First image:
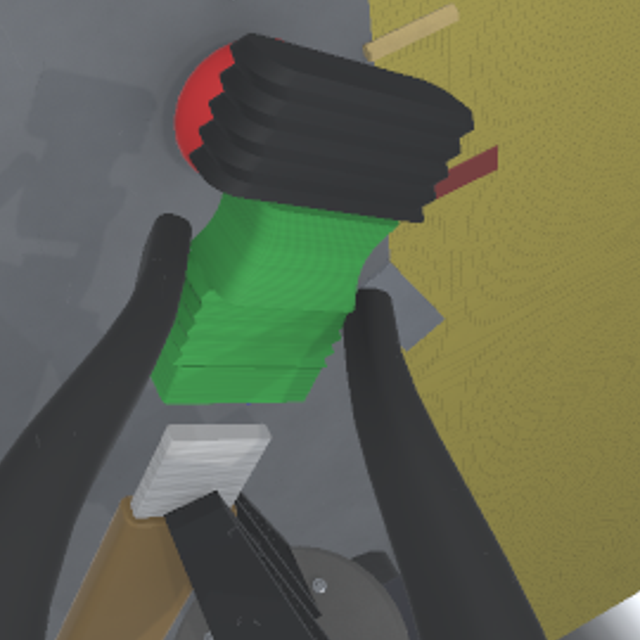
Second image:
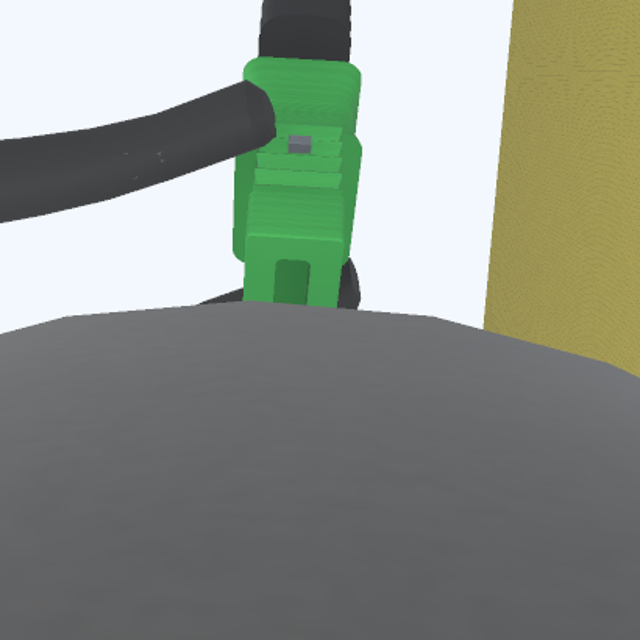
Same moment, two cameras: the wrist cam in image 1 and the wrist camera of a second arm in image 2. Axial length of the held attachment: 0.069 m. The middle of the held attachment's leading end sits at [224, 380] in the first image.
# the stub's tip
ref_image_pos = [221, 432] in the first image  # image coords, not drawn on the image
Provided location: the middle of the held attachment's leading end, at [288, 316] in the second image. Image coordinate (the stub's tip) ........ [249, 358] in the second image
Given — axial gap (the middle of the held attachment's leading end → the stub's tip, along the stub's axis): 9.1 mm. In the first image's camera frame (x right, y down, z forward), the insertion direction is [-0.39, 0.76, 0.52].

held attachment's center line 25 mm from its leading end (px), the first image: [269, 283]
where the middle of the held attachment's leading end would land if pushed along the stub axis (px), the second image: [290, 360]
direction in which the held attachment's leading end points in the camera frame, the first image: [-0.38, 0.79, 0.48]

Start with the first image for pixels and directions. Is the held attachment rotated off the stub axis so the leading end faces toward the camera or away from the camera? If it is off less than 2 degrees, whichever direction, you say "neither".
toward

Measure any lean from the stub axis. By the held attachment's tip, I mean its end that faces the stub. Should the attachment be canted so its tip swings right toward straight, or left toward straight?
Left

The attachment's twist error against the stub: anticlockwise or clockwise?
The twist error is anticlockwise.

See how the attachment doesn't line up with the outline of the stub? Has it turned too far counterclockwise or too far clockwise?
counterclockwise
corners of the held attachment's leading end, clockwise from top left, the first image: [139, 356], [277, 358], [305, 403], [163, 405]

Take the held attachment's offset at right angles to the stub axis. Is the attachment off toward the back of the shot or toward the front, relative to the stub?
Toward the back

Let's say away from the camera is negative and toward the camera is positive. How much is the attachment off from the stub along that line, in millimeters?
-4.3 mm

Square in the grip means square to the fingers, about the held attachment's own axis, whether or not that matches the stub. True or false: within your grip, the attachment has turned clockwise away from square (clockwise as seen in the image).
False

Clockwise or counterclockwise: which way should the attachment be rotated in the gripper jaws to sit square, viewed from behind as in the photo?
Clockwise
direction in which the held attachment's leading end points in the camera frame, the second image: [-0.06, 0.72, -0.69]
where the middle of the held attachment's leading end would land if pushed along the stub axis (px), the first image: [209, 410]
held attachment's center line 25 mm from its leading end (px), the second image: [294, 208]
